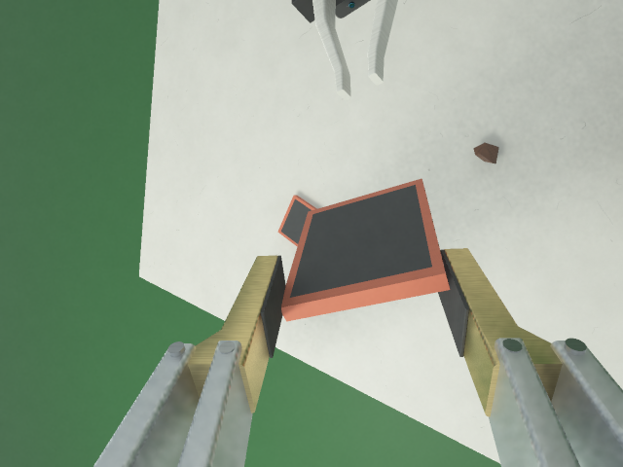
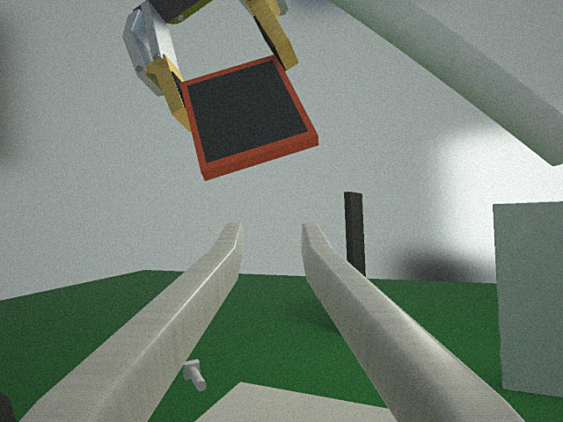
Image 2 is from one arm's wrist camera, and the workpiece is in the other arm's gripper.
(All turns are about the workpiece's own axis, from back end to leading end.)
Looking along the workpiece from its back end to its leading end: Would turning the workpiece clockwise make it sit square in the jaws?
yes
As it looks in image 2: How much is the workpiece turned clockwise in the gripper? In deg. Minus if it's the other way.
+16
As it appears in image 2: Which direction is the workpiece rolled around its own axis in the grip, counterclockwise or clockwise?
clockwise
